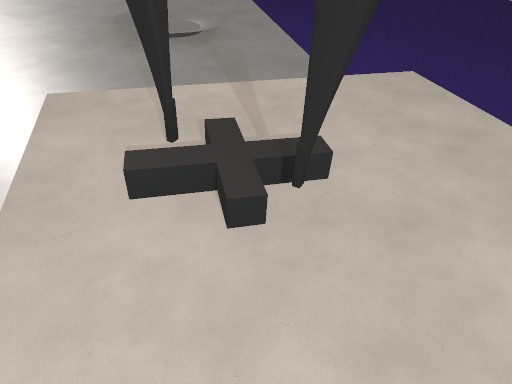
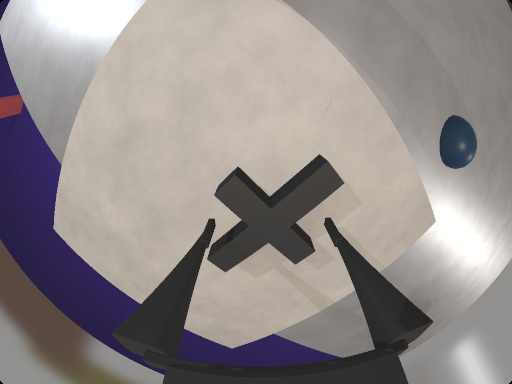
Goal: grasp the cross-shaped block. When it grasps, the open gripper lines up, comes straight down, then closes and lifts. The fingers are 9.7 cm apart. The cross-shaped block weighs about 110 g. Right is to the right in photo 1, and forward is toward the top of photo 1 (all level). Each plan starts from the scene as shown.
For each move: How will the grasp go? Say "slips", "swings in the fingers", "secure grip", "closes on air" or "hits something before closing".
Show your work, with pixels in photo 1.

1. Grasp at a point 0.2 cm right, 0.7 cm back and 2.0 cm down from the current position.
Open fingertips: (179, 169) and (295, 214)
Their height above the table: -0.6 cm
Way in: a finger hits the table at (176, 159).
Answer: hits something before closing

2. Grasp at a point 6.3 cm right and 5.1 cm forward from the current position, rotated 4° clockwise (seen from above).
Open fingertips: (261, 113) and (368, 149)
Their height above the table: 1.4 cm
Way in: clear.
Between the pads: nothing. They close 1.6 cm to the side of it.
Answer: closes on air
